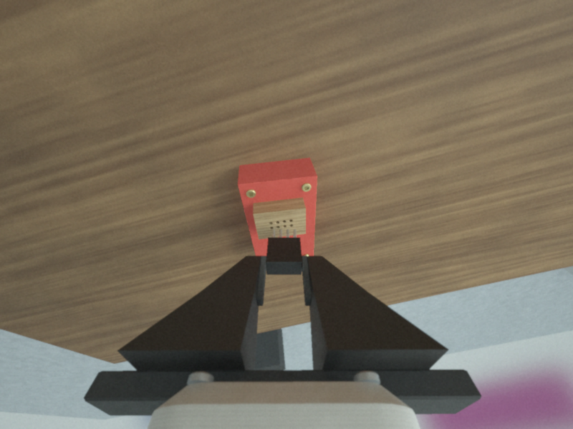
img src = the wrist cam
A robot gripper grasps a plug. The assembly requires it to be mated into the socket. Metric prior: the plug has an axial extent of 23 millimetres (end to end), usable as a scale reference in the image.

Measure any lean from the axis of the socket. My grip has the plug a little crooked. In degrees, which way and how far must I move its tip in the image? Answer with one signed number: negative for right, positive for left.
5°
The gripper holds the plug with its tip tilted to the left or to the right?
The tip is tilted to the right.
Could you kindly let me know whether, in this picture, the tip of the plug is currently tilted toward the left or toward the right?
The tip is tilted toward the right.
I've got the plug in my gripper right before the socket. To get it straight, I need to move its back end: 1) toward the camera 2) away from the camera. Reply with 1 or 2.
2
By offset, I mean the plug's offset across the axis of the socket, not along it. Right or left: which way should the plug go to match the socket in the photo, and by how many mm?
Left, 1.0 mm
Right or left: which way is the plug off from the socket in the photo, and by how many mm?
Right, 1.0 mm
